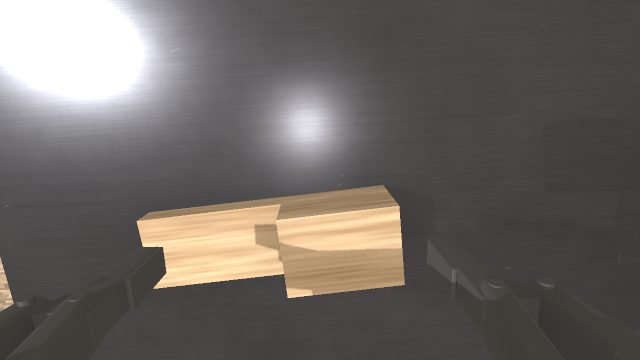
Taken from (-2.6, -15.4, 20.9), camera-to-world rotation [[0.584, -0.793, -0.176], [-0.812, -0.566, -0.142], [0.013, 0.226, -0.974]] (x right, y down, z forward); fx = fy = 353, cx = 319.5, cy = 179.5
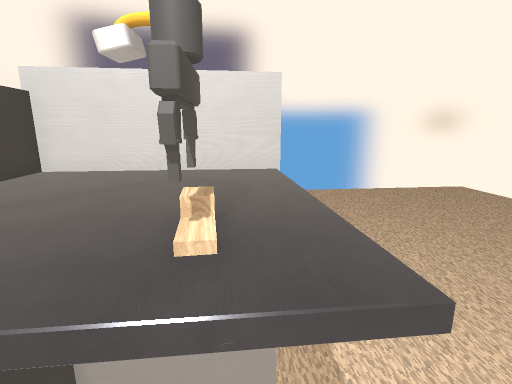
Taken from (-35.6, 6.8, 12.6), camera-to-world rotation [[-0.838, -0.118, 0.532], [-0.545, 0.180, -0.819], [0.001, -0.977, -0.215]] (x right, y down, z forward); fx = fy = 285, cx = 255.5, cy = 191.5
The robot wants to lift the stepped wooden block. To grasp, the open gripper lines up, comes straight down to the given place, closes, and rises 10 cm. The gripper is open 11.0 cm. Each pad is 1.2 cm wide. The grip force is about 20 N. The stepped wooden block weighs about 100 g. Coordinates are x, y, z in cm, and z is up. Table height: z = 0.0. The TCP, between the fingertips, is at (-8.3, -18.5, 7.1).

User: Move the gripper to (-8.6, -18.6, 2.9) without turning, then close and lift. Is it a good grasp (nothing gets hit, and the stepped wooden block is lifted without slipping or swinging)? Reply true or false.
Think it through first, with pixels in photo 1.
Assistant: Open fingertips: (197, 229) and (401, 223)
Their height above the table: 2.9 cm
Way in: clear.
The fingers overlap it by 1.4 cm from their tips.
Width at the pads: 6.2 cm
Once gripped, the pads press on it about 5° from head-on.
Weight: about 100 g
Center of mass: (297, 239), 2.8 cm horizontally from the middle of where it's gripped
The pads can hold that.
Answer: true

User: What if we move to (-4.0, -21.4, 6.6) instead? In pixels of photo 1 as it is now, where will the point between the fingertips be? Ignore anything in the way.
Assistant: (411, 209)

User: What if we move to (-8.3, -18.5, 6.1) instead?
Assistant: (297, 245)

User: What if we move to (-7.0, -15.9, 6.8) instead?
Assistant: (262, 194)

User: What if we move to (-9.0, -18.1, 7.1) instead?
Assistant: (278, 263)
